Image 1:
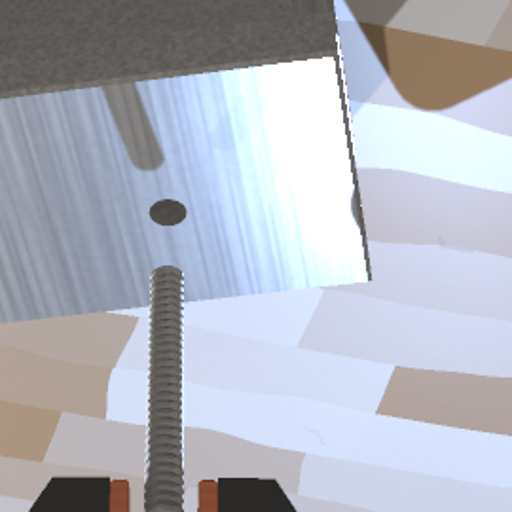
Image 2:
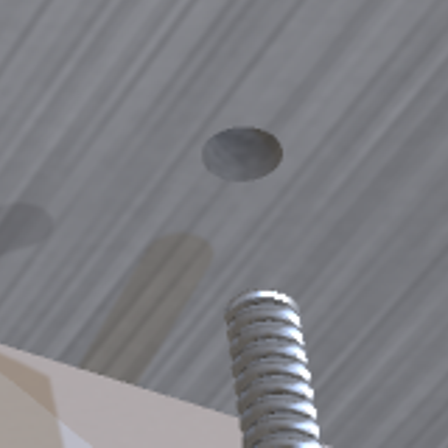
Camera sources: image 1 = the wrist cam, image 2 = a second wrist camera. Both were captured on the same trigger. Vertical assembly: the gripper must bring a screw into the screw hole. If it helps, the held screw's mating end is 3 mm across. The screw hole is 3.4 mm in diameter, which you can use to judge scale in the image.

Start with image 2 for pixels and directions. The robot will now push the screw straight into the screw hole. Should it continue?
Yes. It's lined up and straight, so slide it straight in.
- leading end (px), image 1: (167, 276)
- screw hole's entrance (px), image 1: (167, 212)
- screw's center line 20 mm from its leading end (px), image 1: (163, 487)
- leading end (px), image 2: (261, 309)
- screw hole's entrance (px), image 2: (241, 154)
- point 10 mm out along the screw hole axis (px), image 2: (274, 366)
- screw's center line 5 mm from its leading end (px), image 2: (279, 425)
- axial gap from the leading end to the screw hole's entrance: 7 mm
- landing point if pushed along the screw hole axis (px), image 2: (238, 156)
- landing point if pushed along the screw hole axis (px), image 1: (168, 211)

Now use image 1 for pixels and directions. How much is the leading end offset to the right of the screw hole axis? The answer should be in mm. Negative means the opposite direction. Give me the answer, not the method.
0

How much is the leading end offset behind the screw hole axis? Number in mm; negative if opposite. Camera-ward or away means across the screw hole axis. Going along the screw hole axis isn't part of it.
0
